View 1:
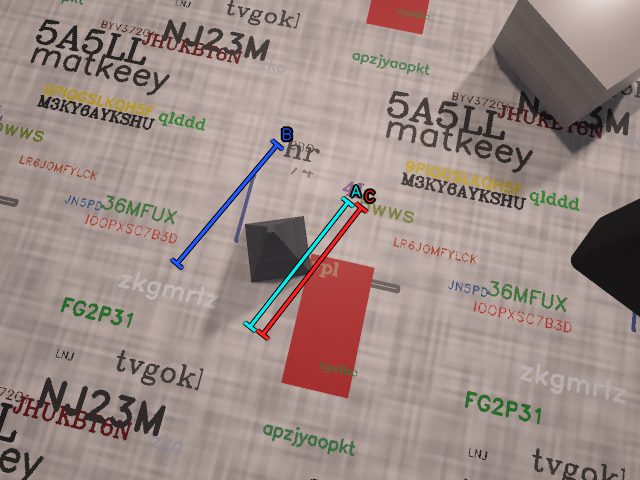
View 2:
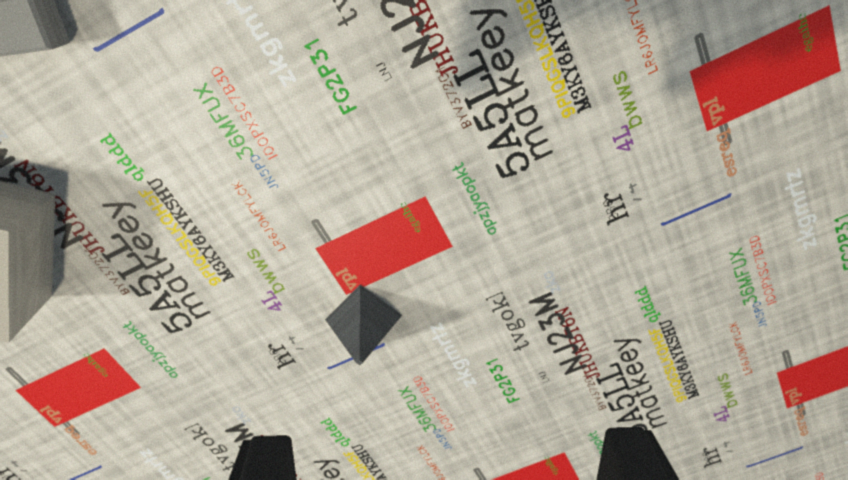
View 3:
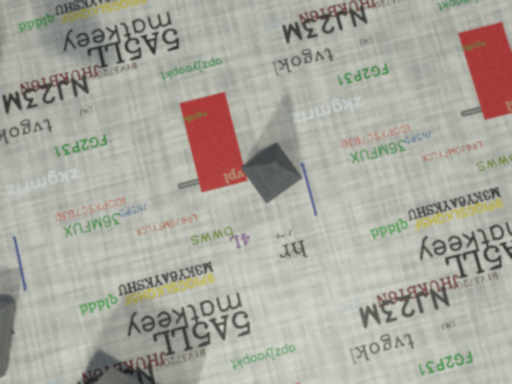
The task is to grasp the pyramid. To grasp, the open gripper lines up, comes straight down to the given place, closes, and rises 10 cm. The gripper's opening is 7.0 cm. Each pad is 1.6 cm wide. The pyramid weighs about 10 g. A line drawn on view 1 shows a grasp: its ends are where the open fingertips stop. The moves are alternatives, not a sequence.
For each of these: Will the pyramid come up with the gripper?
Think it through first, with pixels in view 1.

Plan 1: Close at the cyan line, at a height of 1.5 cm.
Open fingertips: [250, 326] and [347, 202]
Way in: clear.
The fingers overlap it by 1.1 cm from their tips.
They meet a corner or a slope.
That's too steep for friction to hold.
Answer: No

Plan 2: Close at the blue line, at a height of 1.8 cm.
Open fingertips: [176, 263] and [277, 144]
Way in: clear.
Between the pads: nothing. They close 0.8 cm to the side of it.
Answer: No
